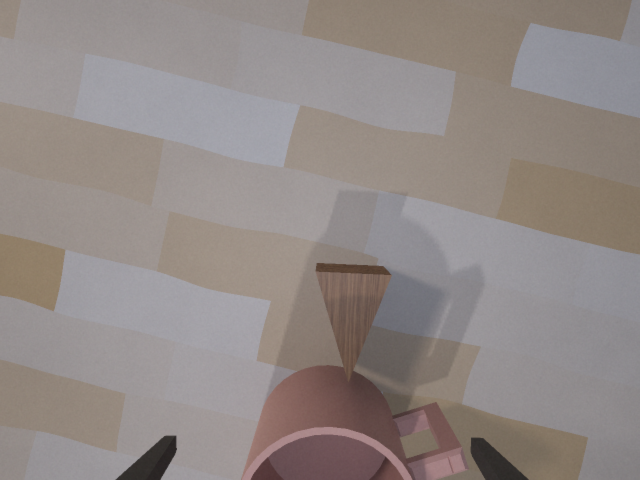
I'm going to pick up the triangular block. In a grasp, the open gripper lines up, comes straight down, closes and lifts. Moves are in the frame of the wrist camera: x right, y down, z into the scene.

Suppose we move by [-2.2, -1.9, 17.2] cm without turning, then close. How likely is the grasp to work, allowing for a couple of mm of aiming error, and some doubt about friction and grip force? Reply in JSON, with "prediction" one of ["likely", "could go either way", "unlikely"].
{"prediction": "unlikely"}

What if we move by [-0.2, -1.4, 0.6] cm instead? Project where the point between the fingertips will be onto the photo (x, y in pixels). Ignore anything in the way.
[317, 387]

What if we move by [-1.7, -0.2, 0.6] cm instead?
[264, 427]
